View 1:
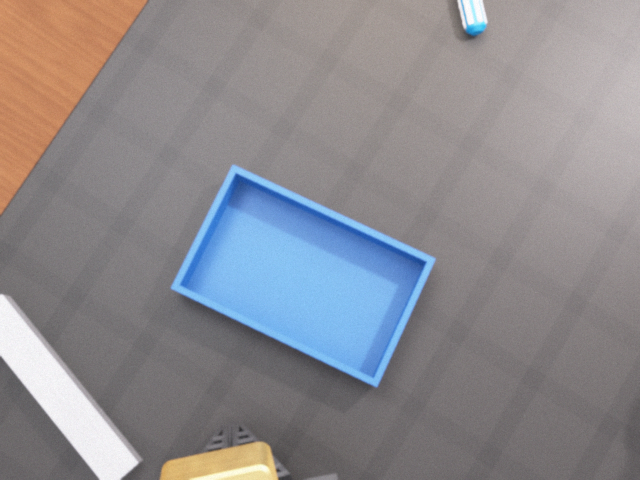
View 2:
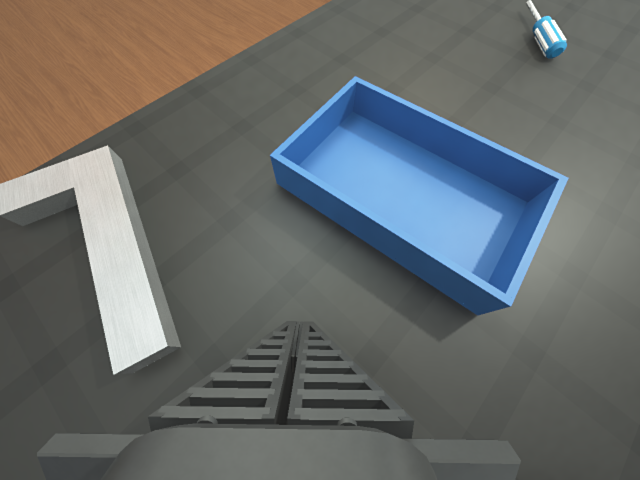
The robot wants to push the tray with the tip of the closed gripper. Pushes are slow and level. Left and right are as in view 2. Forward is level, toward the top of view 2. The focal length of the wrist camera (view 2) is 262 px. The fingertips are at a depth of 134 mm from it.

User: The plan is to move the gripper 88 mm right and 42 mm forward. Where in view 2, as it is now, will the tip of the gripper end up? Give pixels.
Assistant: (454, 252)

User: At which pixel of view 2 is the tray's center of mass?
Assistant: (406, 185)

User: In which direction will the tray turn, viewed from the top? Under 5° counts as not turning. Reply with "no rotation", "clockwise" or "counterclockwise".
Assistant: counterclockwise
